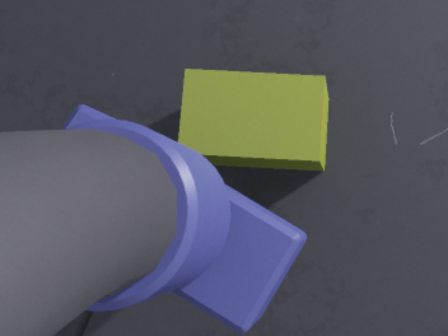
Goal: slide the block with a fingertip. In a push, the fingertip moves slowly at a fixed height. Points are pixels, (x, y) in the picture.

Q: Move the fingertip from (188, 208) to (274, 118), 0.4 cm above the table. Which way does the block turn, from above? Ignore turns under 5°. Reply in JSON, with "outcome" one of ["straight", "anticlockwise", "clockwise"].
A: {"outcome": "clockwise"}
